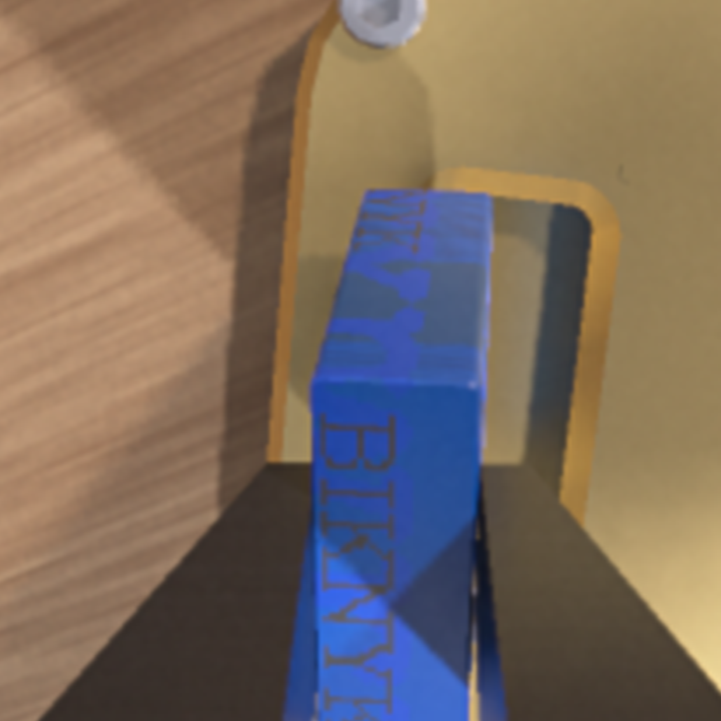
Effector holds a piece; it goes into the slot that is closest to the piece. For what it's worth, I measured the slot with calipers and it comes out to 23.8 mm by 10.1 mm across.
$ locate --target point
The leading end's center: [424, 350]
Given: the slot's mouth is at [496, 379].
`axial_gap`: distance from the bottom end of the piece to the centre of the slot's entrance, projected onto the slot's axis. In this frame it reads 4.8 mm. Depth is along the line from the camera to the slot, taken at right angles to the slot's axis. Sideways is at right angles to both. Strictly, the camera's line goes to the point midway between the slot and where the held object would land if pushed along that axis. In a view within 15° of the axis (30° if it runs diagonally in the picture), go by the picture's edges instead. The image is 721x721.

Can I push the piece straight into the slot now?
No. Tilt the piece's back end 10° left and 8° to the near side, pivoting on its leading end. Turn it 3° clockwise, as seen from its back end. Shift the piece 5.0 mm right. Then guide it straight in.
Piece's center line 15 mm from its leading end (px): [408, 465]
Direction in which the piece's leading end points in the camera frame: [0.06, -0.41, 0.91]
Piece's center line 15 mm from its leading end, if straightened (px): [383, 412]
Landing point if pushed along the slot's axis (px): [435, 334]
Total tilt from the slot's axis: 13°
